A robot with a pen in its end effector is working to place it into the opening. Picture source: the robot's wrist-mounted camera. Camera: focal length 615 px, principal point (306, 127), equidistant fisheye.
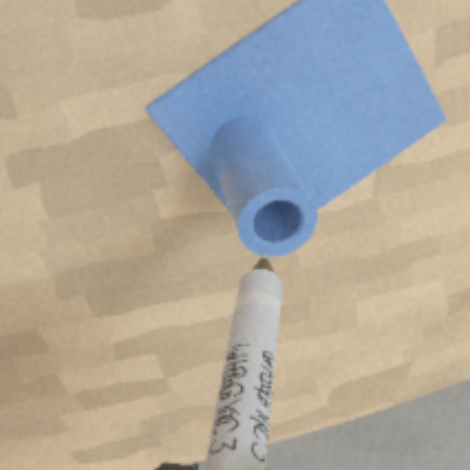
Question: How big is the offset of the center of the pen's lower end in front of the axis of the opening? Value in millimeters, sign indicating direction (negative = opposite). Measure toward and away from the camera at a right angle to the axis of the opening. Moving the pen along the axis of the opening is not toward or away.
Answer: -7
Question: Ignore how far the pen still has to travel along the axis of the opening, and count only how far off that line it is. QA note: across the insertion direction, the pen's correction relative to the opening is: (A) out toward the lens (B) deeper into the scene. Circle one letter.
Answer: A
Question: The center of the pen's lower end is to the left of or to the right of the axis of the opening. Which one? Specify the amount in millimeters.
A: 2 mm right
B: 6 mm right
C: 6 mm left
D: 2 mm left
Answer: C
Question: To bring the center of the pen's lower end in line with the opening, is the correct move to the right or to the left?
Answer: Right
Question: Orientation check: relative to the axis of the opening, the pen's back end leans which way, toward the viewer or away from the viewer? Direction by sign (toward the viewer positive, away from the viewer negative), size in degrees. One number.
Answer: 8
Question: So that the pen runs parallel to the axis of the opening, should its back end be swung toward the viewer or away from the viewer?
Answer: Away
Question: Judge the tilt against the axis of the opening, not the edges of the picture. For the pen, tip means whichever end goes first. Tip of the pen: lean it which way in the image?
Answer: Left
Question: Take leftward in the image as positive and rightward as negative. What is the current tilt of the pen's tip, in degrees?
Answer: -16°
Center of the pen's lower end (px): (265, 256)
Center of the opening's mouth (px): (278, 223)
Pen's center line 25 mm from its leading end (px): (256, 317)
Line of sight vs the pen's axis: 35°
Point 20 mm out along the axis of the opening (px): (299, 269)
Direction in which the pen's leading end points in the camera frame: [0.03, -0.38, 0.92]
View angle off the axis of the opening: 36°
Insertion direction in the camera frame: [-0.29, -0.41, 0.87]
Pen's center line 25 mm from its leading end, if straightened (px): (290, 318)
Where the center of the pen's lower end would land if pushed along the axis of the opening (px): (264, 253)
